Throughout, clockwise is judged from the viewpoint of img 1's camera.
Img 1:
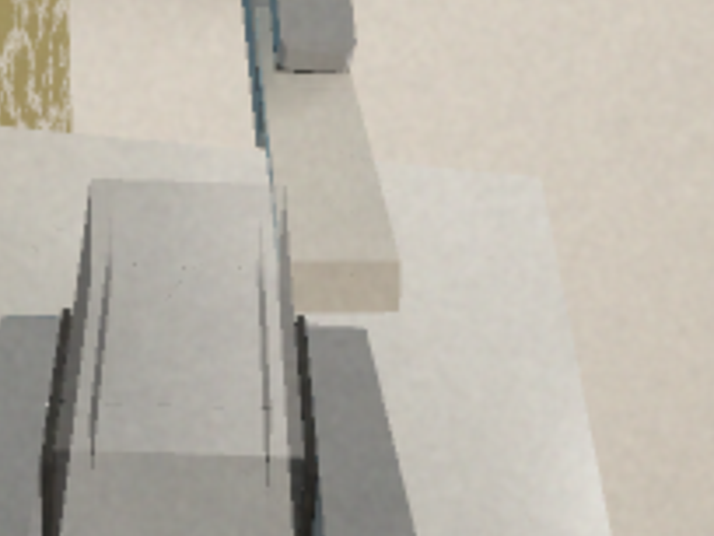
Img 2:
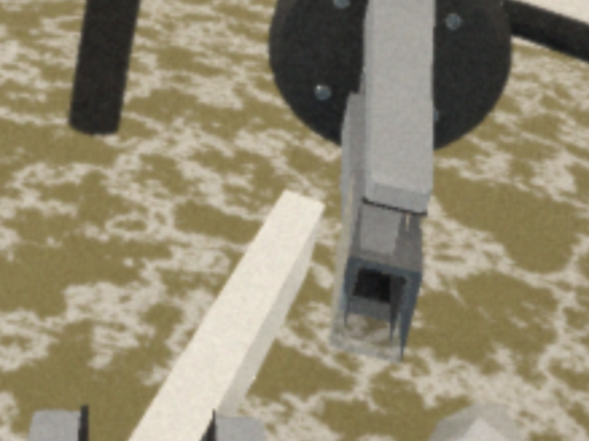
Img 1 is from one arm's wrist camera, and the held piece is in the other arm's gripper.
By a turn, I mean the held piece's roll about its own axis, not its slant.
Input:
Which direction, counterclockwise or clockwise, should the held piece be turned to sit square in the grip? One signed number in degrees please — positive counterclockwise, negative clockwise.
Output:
-9

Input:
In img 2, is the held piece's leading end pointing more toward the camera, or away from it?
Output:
away

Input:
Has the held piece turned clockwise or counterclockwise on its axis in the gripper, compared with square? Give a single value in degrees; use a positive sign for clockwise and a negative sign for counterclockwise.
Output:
-9
